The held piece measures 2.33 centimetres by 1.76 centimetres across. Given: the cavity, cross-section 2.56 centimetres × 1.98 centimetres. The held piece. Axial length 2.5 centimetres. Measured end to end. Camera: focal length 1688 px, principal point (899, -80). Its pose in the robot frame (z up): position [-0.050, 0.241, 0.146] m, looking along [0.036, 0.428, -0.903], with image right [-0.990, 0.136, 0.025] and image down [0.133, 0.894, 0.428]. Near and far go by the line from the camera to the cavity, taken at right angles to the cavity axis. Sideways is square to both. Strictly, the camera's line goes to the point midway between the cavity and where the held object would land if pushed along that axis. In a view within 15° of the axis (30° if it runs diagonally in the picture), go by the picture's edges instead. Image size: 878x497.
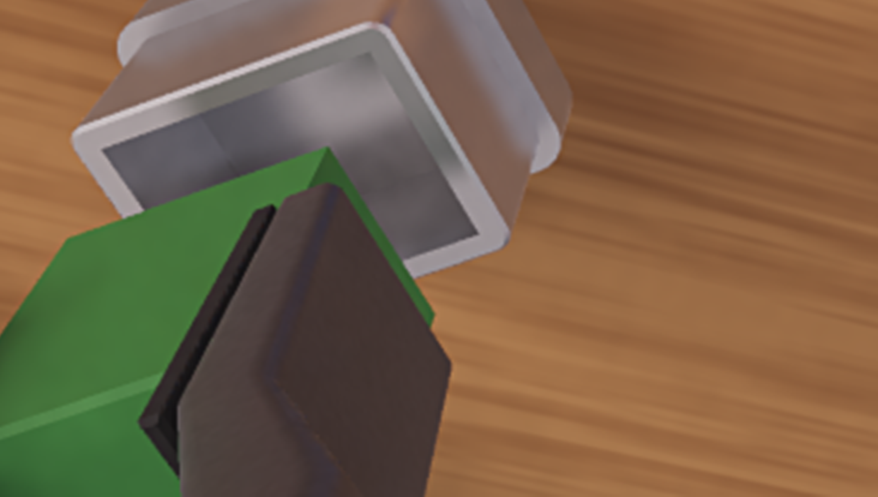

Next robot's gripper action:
It's lined up and straight, so push it straight in.
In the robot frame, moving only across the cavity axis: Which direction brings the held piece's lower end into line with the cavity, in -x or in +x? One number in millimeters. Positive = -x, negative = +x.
0
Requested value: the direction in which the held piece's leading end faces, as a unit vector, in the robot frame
[-0.01, -0.01, -1.00]
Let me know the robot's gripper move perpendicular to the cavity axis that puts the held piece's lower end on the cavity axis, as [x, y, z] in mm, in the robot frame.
[0.1, -0.4, 0.0]
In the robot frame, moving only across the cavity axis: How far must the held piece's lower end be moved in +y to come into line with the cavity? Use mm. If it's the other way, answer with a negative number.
0
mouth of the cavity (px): (293, 192)
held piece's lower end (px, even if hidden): (256, 272)
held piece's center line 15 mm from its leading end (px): (190, 401)
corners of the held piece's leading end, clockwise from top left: (80, 236), (327, 149), (428, 306), (190, 386)
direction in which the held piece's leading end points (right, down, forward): [-0.02, -0.44, 0.90]
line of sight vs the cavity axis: 38°
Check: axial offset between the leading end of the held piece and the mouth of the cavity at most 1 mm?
no
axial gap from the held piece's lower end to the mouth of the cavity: 11 mm
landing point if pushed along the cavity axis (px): (295, 196)
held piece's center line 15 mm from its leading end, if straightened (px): (190, 399)
